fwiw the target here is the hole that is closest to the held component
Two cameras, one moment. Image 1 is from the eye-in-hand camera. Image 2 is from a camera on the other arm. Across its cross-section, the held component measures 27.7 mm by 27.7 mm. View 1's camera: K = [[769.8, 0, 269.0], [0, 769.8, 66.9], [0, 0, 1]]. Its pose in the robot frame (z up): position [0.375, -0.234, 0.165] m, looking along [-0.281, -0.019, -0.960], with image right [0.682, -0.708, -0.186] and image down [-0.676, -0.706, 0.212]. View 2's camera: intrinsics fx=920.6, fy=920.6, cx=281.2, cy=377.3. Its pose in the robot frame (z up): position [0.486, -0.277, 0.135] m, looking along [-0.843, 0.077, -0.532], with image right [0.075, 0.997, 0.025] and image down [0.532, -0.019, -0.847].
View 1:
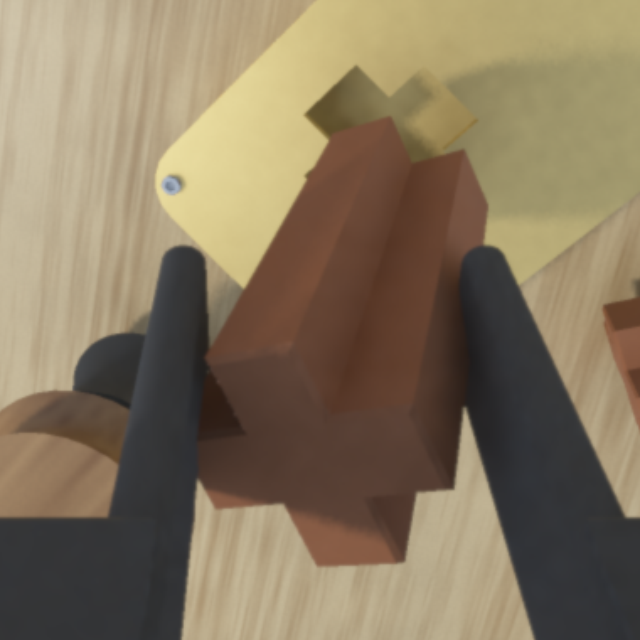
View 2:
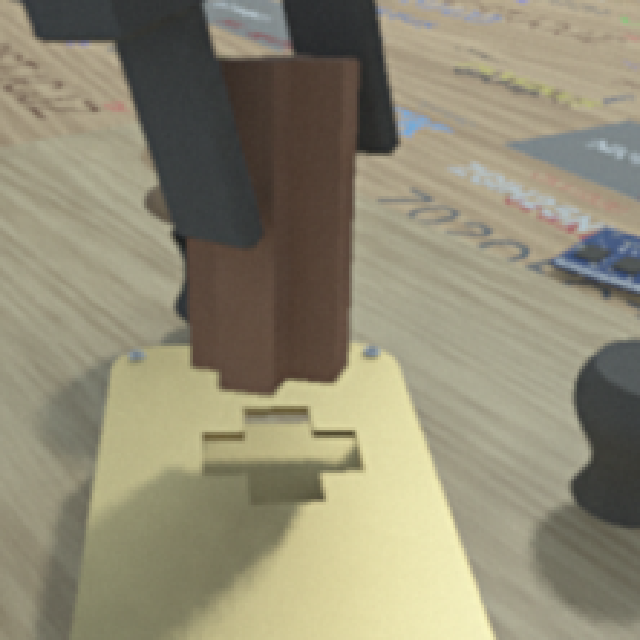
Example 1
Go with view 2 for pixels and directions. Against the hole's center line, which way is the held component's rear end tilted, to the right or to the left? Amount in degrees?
1° left
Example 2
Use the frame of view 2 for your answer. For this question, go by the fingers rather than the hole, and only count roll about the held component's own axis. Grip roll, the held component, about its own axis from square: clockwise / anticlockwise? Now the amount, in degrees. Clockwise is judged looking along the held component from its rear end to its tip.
26° anticlockwise
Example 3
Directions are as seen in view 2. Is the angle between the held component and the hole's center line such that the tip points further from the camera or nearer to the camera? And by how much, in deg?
11° nearer
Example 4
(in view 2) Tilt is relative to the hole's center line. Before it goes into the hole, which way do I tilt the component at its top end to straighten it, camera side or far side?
Camera side
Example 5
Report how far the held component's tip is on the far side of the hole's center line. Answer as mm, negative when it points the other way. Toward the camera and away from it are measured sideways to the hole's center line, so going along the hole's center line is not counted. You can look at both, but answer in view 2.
0
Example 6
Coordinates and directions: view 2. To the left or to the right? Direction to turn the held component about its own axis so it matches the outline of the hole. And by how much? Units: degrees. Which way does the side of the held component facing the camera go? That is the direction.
22° right
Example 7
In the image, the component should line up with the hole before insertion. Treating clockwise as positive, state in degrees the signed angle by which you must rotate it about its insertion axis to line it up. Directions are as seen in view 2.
-22°
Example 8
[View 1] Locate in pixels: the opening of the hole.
(388, 148)
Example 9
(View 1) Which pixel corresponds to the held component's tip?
(395, 196)
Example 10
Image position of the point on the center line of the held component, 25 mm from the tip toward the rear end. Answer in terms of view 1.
(364, 287)
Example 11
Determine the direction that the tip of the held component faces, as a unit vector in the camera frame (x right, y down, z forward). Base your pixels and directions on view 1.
[0.31, -0.34, 0.89]
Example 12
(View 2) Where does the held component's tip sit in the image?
(270, 369)
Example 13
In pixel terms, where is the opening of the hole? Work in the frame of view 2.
(281, 451)
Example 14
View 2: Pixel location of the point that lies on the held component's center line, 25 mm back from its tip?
(270, 237)
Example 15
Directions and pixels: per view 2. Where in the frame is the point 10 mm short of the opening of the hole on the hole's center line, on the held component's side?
(282, 409)
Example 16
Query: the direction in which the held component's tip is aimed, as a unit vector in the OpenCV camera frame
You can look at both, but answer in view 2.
[0.00, 0.93, 0.36]
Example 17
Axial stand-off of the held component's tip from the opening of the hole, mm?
19 mm
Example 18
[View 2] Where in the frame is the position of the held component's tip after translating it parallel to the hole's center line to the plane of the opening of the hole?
(268, 452)
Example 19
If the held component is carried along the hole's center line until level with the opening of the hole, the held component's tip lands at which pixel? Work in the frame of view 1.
(398, 158)
